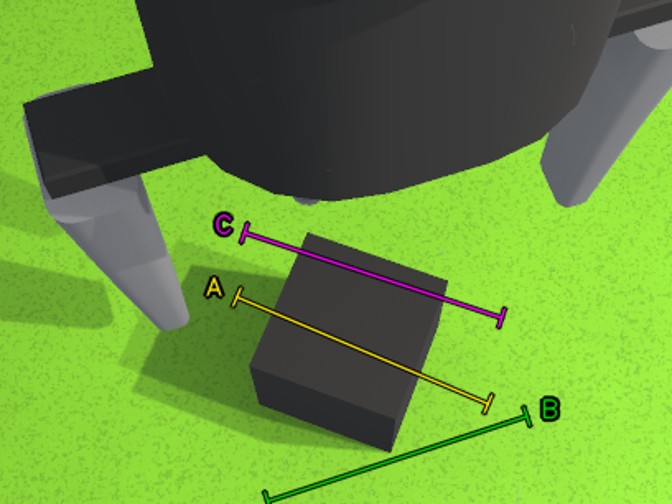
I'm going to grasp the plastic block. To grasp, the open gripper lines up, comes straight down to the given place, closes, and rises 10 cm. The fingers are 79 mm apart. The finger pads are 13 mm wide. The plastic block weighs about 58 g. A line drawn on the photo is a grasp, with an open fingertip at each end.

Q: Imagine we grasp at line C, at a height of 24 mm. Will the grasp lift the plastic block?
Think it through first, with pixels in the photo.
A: Open fingertips: [244, 232] and [501, 317]
Way in: clear.
The fingers overlap it by 12 mm from their tips.
Width at the pads: 41 mm
Once gripped, the pads press on it head-on.
Weight: about 58 g
Center of mass: [349, 345], 19 mm horizontally from the middle of where it's gripped
The pads can hold that.
Answer: Yes.
